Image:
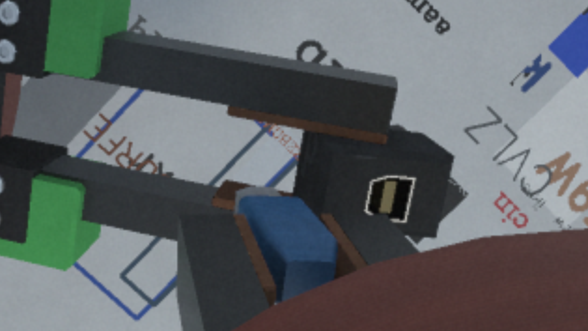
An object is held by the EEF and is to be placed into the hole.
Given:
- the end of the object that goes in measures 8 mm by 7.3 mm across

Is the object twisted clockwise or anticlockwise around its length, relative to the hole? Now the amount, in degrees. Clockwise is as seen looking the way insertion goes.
anticlockwise, 2°

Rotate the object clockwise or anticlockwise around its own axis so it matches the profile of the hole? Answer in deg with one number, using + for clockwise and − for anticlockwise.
2

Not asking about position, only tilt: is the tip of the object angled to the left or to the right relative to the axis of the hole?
left

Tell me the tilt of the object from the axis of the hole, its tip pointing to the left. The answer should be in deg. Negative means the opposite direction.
4

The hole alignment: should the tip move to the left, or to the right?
right

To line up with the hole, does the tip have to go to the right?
yes

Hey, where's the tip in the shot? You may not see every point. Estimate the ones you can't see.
[252, 205]

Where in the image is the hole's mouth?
[389, 198]

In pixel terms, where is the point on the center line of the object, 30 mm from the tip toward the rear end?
[294, 263]

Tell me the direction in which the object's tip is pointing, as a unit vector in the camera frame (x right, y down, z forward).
[-0.09, -0.31, 0.95]

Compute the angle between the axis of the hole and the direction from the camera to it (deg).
25°

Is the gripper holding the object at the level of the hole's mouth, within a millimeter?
yes

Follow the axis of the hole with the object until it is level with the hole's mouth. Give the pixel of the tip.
[252, 204]
